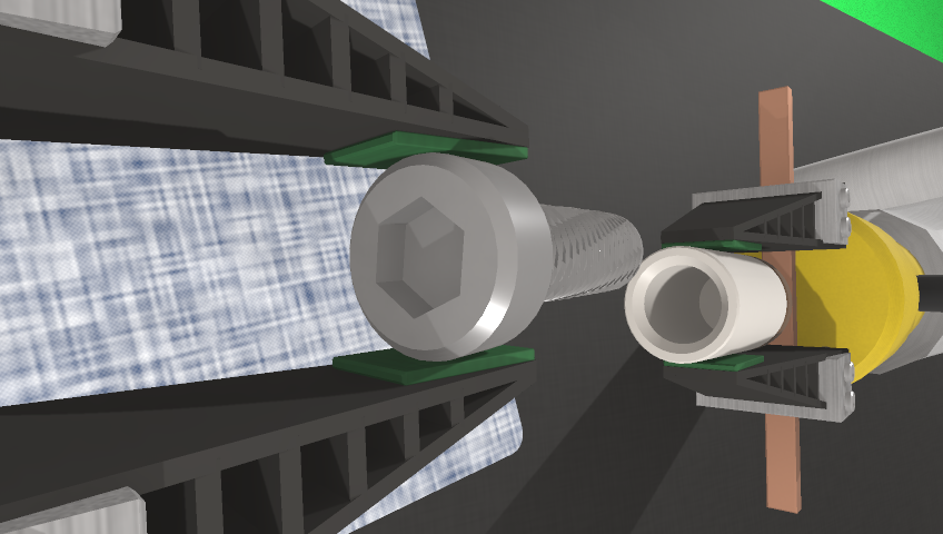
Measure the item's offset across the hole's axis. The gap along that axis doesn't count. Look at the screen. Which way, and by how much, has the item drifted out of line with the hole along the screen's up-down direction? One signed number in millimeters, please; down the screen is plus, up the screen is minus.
-10.5 mm
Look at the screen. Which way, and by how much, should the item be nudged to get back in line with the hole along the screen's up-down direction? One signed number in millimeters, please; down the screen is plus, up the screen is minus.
+10.5 mm
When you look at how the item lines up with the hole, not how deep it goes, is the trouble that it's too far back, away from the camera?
Yes
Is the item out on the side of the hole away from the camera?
Yes
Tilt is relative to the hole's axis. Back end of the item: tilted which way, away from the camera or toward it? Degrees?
Toward the camera, 8°
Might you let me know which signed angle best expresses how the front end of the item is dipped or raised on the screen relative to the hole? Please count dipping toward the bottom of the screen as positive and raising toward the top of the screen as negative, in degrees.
-4°
